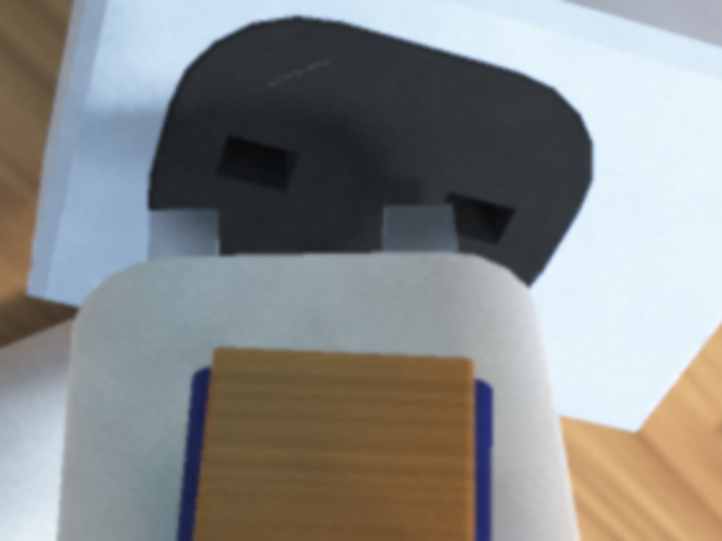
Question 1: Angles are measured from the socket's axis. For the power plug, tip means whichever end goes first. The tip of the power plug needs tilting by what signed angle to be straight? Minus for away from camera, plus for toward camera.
+6°
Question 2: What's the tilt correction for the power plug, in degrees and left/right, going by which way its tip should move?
3° right
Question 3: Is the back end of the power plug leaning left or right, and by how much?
Right, 3°
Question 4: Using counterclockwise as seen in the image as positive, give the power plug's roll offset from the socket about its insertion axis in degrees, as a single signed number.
17
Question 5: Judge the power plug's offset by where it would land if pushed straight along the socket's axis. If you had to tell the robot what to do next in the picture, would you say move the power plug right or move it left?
I'd say move it right.
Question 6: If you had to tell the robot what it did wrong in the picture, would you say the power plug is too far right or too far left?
I'd say it's too far left.
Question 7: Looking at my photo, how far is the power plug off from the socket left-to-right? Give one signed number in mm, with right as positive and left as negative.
-6 mm
